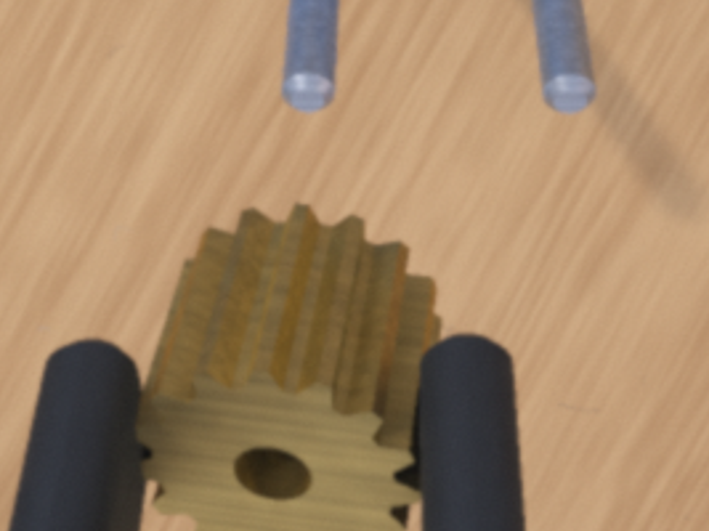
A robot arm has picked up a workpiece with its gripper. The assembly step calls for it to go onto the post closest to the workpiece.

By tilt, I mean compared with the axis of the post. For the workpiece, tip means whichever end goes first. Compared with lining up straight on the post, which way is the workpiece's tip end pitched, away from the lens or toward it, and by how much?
Away from the lens, 4°
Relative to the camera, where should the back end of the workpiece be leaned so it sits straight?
Away from the camera
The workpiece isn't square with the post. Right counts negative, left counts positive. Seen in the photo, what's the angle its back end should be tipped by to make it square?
-8°
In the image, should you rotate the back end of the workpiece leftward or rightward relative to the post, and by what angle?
Rightward, 8°
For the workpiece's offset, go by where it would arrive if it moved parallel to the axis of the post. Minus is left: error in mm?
1.5 mm
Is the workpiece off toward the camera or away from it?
toward
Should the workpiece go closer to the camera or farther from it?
Farther
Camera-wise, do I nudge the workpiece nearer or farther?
farther
